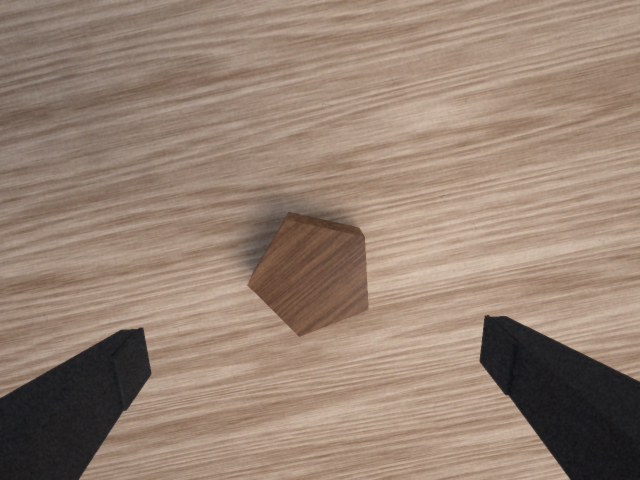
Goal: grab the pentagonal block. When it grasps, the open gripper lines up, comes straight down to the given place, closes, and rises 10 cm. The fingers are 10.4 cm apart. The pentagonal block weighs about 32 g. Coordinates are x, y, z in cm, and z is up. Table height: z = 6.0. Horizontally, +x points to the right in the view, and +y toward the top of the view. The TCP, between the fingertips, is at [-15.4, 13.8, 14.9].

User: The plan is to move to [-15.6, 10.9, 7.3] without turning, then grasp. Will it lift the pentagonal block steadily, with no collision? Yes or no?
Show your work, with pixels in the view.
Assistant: Open fingertips: [214, 317] and [405, 310]
Their height above the table: 1.3 cm
Way in: clear.
The fingers overlap it by 0.7 cm from their tips.
Width at the pads: 4.9 cm
Once gripped, the pads press on it about 20° from head-on.
Weight: about 32 g
Center of mass: [313, 272], 2.2 cm horizontally from the middle of where it's gripped
The pads can hold that.
Answer: Yes
